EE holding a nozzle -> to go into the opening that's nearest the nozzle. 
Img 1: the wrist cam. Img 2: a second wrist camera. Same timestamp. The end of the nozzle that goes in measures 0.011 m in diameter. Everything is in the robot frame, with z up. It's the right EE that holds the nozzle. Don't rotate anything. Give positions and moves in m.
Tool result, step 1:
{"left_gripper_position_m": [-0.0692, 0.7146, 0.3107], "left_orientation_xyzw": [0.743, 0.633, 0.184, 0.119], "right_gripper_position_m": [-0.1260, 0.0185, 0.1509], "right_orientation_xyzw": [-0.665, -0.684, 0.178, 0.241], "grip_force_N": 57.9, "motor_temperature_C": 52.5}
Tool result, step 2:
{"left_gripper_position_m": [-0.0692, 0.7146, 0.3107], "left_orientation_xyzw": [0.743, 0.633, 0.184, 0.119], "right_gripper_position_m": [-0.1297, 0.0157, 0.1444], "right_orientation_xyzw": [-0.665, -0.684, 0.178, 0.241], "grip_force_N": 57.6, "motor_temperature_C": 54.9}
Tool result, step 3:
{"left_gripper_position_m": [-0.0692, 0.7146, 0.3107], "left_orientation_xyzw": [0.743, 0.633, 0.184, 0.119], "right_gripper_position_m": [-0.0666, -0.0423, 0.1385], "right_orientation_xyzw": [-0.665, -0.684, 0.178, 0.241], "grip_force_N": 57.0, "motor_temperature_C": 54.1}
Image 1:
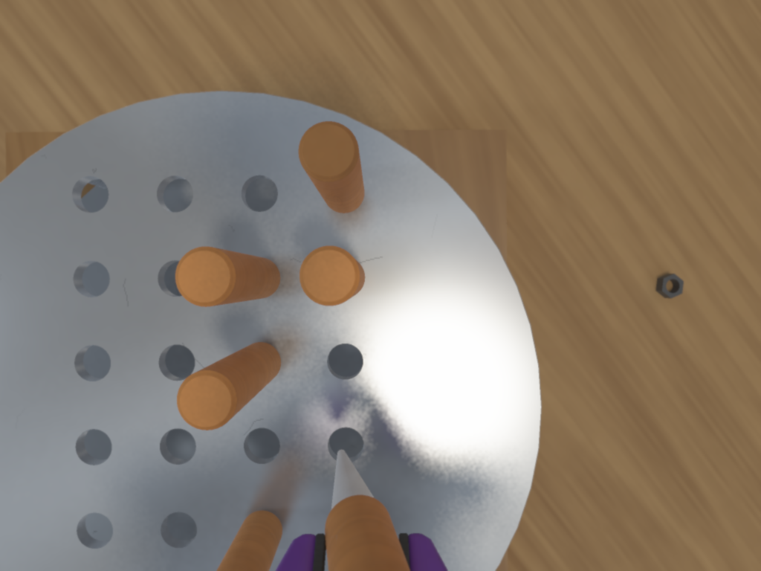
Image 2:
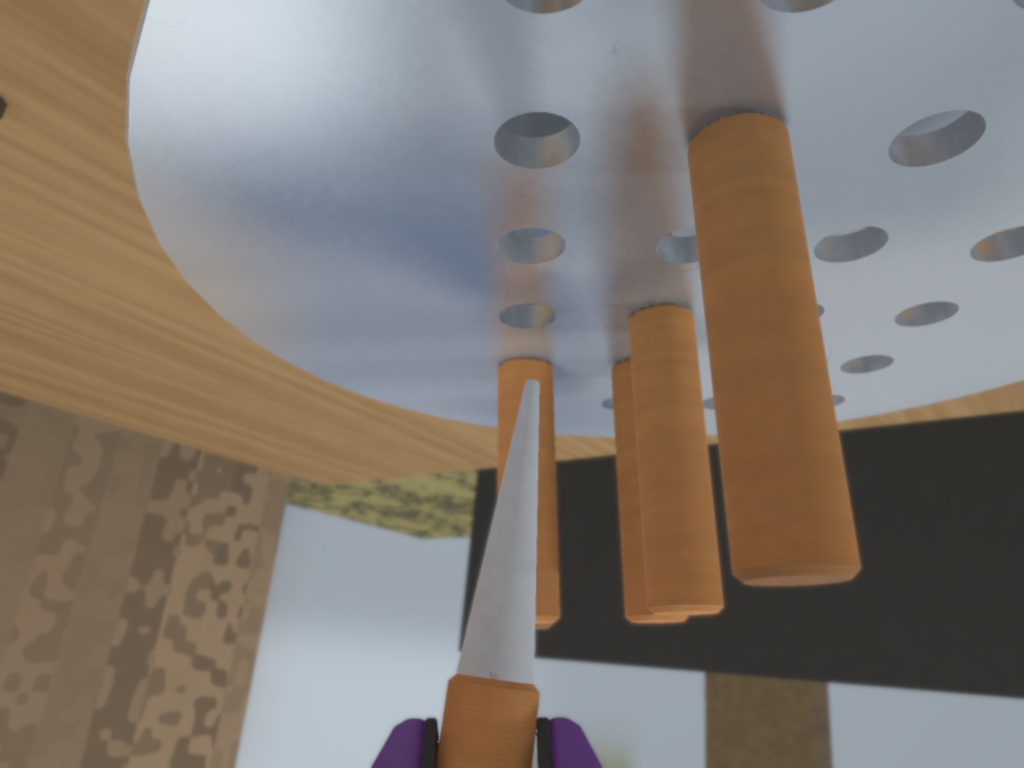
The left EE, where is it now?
[-0.0692, 0.7146, 0.3107]

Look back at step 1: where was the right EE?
[-0.1260, 0.0185, 0.1509]

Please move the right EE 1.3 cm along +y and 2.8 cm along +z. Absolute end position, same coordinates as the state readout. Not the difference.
[-0.0666, -0.0293, 0.1665]
